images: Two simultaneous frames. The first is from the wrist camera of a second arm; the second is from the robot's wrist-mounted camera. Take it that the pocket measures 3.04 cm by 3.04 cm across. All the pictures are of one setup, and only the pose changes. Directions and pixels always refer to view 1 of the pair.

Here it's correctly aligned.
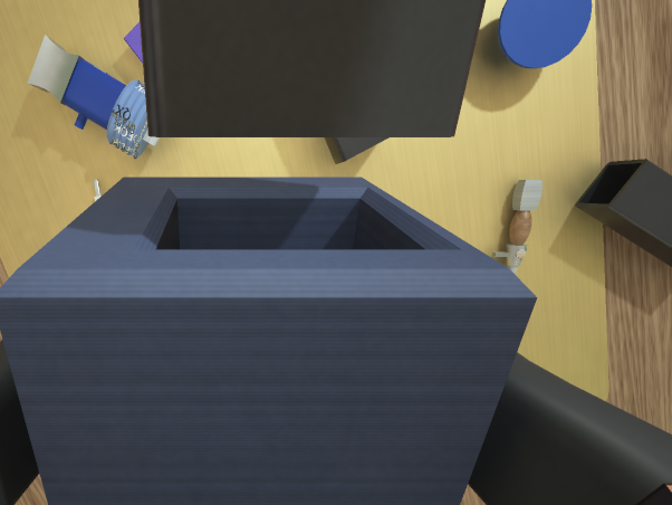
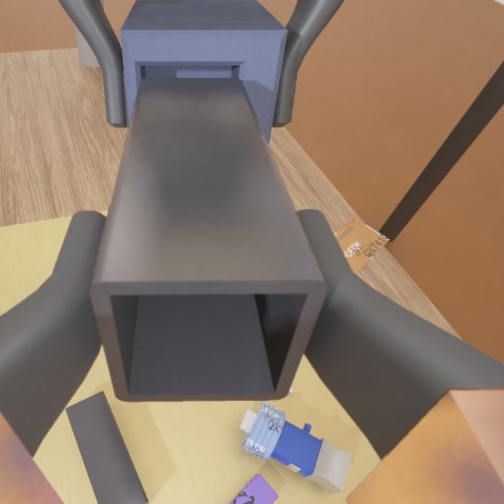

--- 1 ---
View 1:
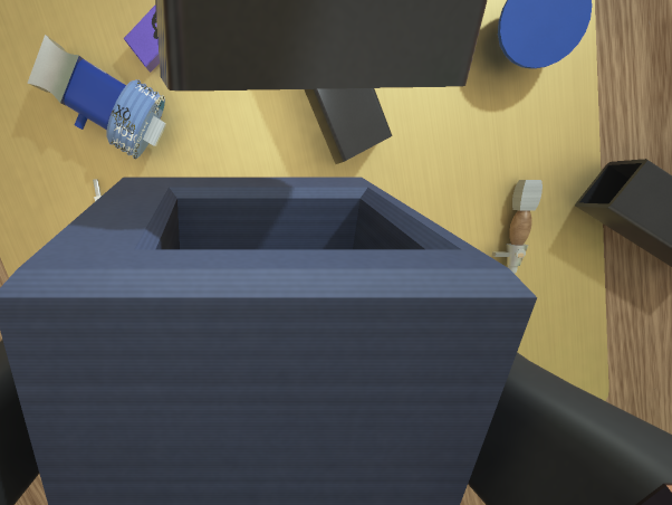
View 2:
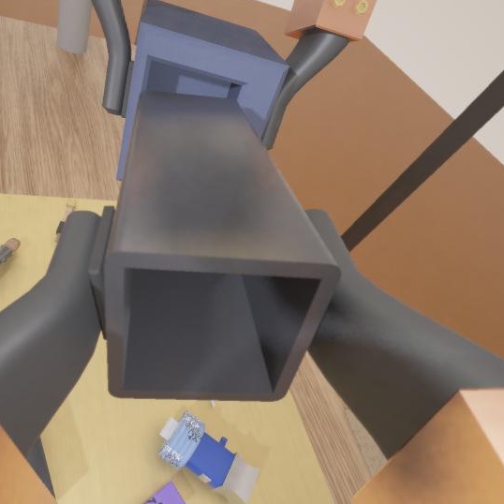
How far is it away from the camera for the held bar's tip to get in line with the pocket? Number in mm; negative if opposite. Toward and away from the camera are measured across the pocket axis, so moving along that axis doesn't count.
-2.1
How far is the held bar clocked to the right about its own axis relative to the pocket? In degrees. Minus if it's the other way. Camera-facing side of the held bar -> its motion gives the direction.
+8
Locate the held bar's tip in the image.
[286, 80]
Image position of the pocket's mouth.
[279, 210]
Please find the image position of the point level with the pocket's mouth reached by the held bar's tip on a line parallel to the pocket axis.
[279, 207]
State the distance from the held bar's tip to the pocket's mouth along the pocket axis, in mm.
15.3

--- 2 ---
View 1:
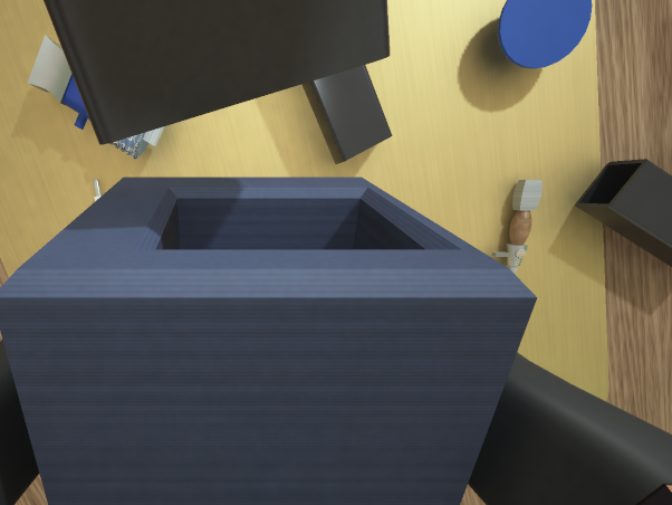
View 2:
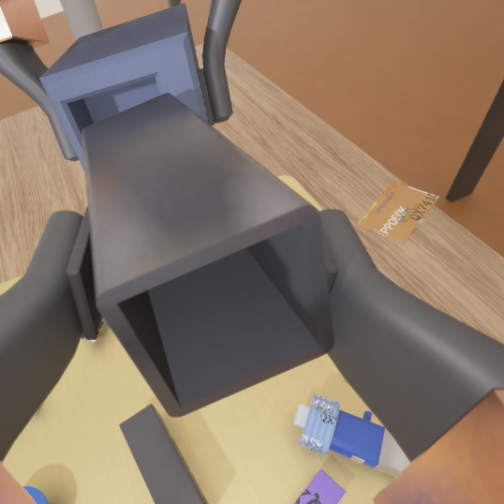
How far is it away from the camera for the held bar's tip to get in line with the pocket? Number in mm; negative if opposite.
-2.1
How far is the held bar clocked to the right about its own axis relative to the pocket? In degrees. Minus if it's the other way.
+3
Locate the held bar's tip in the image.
[230, 93]
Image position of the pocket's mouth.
[279, 210]
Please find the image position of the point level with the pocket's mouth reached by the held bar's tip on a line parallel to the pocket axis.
[229, 206]
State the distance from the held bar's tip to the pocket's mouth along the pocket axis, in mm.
13.9

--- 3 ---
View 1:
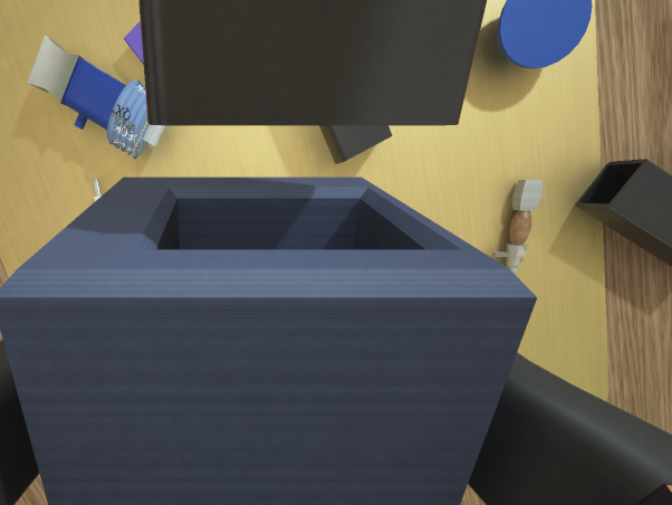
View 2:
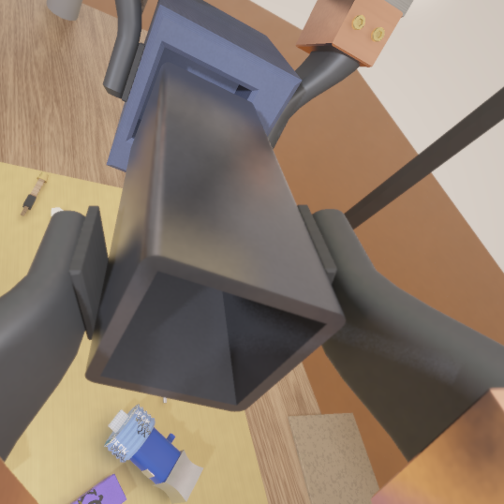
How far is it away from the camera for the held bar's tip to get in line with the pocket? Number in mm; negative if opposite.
+0.1
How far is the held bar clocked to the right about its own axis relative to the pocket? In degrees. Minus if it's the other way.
0
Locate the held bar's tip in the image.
[285, 116]
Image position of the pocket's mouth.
[279, 210]
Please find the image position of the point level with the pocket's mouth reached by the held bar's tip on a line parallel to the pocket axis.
[280, 210]
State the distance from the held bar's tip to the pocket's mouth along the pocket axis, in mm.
11.4

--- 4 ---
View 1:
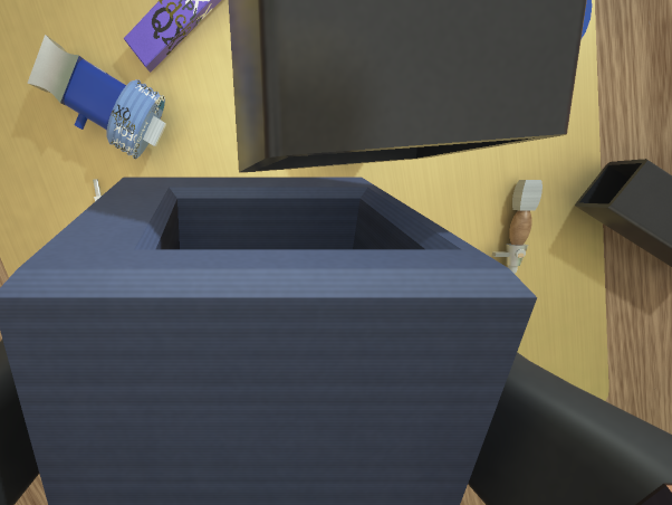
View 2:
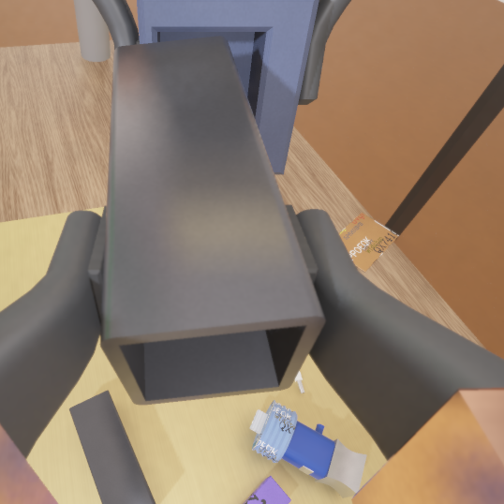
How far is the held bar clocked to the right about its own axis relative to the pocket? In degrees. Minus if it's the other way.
+4
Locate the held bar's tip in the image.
[366, 157]
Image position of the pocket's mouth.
[279, 210]
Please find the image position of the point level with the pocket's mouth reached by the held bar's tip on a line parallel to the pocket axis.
[358, 211]
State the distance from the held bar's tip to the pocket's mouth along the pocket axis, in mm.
6.7

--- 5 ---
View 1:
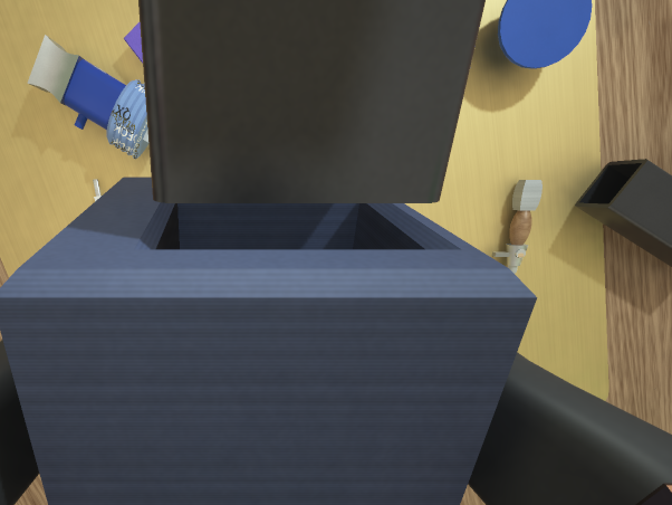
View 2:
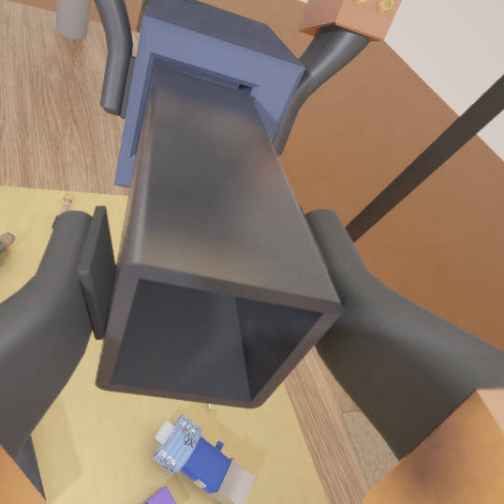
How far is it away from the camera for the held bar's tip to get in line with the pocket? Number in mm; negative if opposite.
0.0
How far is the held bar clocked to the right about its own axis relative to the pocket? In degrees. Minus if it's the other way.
0
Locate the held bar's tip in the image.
[281, 177]
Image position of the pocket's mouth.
[279, 210]
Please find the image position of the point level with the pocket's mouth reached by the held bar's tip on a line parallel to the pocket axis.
[279, 210]
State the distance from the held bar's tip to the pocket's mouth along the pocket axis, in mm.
4.2
